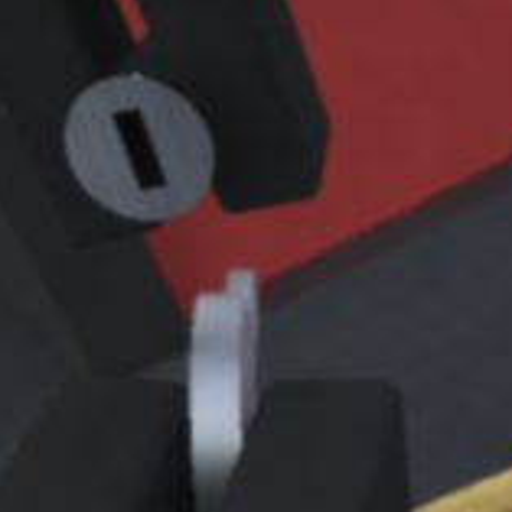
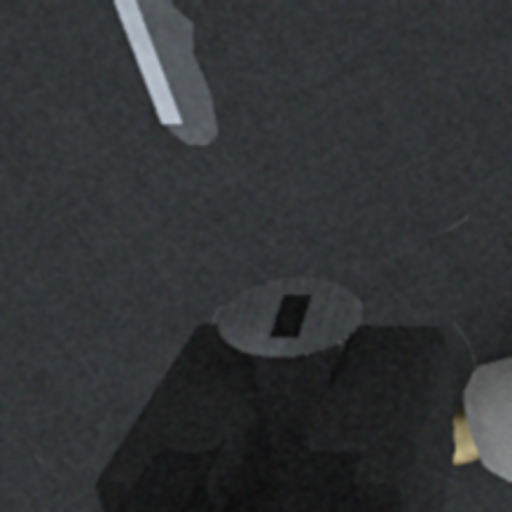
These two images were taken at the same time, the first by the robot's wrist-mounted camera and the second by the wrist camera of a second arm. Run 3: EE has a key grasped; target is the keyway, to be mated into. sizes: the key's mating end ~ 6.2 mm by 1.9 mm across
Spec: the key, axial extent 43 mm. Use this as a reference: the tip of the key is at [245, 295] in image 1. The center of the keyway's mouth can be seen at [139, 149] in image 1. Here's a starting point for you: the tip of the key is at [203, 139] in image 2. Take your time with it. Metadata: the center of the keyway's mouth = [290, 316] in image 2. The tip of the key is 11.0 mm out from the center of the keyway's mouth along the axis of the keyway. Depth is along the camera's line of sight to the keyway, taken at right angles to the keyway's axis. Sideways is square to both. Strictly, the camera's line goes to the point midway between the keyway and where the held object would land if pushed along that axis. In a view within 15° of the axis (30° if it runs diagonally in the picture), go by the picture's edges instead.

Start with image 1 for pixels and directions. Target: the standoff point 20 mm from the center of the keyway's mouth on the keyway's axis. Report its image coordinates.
[82, 231]

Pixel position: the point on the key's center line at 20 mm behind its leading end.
[235, 388]

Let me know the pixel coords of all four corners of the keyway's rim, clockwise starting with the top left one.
[110, 113], [139, 107], [168, 185], [140, 191]

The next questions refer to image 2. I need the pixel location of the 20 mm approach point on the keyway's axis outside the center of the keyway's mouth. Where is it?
[248, 92]

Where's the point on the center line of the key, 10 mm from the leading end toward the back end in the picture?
[160, 24]

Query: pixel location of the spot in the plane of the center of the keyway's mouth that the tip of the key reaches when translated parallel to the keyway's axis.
[227, 252]

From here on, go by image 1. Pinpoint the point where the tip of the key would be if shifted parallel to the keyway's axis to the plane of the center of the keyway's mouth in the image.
[267, 248]

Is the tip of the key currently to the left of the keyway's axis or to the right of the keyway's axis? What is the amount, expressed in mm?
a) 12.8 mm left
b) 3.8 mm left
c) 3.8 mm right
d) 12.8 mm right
d

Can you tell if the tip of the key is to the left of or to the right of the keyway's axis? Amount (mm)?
12.8 mm right

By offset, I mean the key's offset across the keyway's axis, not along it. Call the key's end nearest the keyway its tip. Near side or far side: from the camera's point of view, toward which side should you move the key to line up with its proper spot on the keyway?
Near side

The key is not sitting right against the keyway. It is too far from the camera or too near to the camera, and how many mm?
Too far from the camera, by 1.6 mm.

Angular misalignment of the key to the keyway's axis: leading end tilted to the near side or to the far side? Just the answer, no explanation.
far side

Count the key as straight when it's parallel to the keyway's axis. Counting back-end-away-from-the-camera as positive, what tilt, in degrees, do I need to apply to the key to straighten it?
5.9 degrees

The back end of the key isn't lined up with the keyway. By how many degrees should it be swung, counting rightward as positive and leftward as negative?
-5.5°

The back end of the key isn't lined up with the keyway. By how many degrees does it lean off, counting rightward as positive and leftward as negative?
+5.5°

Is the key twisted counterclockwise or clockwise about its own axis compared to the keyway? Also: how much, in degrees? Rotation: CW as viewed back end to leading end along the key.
15.8° clockwise

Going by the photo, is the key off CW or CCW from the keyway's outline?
It's off 15.8° CW.

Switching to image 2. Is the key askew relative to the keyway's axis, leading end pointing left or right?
right

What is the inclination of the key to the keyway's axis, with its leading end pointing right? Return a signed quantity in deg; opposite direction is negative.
7.7
